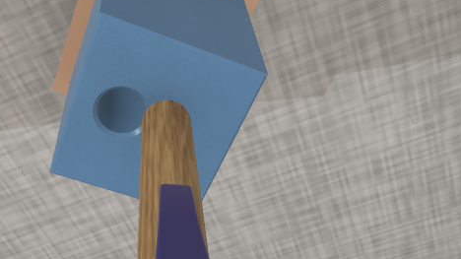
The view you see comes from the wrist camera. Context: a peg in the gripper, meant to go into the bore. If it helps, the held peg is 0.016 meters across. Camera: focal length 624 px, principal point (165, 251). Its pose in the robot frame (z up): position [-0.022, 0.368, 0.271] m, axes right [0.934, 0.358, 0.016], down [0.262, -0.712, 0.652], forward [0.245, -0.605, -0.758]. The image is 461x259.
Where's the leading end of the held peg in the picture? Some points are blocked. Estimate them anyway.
(166, 121)
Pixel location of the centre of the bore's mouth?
(121, 113)
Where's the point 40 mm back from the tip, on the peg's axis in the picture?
(169, 177)
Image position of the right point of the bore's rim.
(146, 113)
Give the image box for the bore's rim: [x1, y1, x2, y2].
[96, 89, 146, 135]
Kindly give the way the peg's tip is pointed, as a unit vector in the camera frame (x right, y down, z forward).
[-0.02, -0.56, 0.83]
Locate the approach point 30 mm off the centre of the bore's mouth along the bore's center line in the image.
(117, 162)
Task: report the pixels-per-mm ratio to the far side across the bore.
2.7
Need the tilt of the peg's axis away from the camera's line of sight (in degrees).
22.4°
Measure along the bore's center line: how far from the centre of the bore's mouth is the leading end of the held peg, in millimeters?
2.9 mm
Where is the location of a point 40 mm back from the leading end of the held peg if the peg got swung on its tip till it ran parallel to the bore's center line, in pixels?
(168, 192)
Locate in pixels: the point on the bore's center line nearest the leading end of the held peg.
(121, 117)
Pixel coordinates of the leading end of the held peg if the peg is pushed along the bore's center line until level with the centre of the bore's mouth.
(166, 117)
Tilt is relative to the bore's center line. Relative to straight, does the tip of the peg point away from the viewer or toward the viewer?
away
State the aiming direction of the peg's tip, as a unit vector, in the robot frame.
[0.04, -0.11, -0.99]
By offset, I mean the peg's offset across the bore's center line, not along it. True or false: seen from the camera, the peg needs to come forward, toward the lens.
True
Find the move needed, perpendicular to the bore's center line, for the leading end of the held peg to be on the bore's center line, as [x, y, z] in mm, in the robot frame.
[-14.3, -3.8, 0.0]
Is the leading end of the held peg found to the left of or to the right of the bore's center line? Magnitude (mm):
Right, 14.8 mm
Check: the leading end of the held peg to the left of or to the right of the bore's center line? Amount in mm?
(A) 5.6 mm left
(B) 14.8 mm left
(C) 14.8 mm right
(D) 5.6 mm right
C
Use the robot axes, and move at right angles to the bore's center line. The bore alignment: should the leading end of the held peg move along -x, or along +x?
-x
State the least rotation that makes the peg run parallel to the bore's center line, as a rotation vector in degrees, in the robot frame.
[6, 2, 0]
